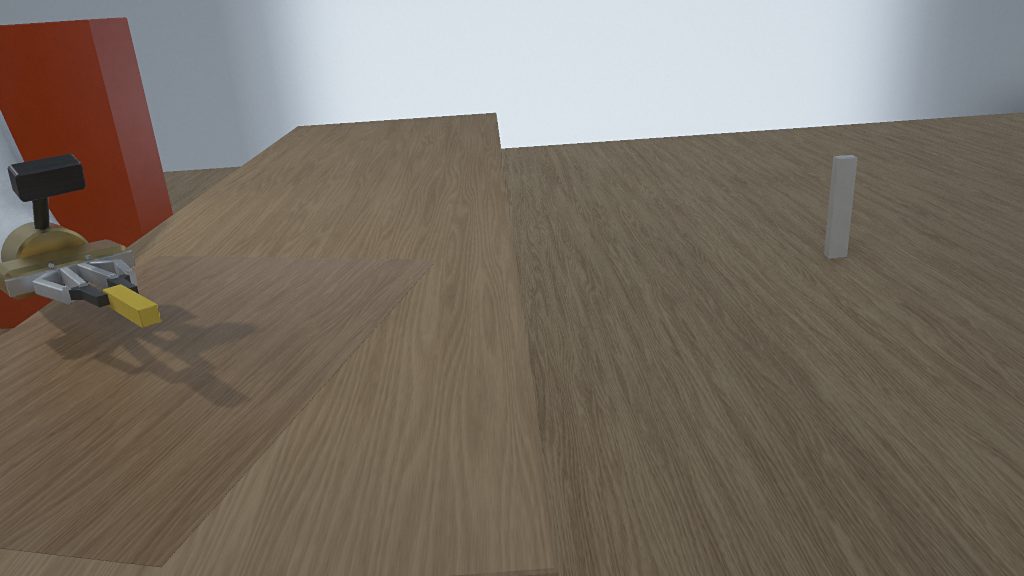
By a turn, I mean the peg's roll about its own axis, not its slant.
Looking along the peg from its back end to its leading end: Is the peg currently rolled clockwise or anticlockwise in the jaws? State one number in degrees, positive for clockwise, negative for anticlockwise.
+1
